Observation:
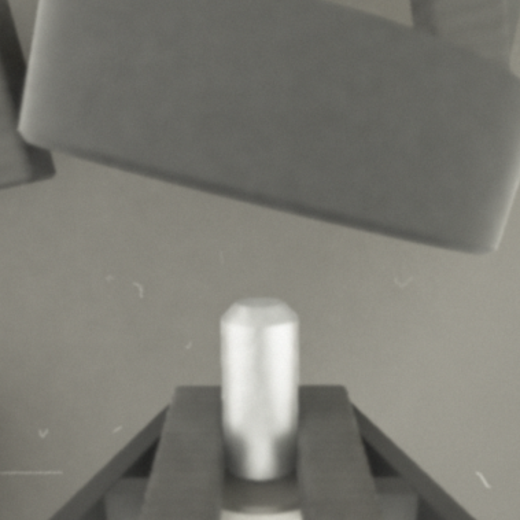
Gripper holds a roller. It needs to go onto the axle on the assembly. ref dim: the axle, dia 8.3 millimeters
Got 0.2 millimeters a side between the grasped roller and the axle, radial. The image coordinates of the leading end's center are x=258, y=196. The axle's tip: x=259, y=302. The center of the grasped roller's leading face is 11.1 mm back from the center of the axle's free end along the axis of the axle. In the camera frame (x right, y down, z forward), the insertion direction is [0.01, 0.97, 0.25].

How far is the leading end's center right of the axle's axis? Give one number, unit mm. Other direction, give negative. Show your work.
Leading end at x=258, y=196, axle at x=259, y=302
Gap along the axis ≈ 11.1 mm
Pushed straight on, it lands at x=259, y=302
Its miss has a component of 0.0 px left
Scale that way ≈ 9.41 px/mm
Offset = 0.0 / 9.41 = 0.0 mm
Final answer: 0.0
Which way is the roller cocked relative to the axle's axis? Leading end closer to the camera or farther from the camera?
Closer
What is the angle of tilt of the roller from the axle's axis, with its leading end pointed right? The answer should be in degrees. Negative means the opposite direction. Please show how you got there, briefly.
Leading end at x=258, y=196
10 mm back along its center line: x=283, y=96
If it were straight, that would be at x=258, y=93
The difference has a component of 25.0 px right
At about 10.15 px/mm, that's 25.0 / 10.15 = 2.5 mm
Its tail end leans asin(2.5 / 10) = 14° that way, so its leading end points left
Final answer: -14
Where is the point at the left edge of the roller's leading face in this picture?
x=33, y=140
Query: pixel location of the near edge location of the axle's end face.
x=259, y=307
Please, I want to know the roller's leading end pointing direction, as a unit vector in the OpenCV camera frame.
[-0.24, 0.95, 0.21]
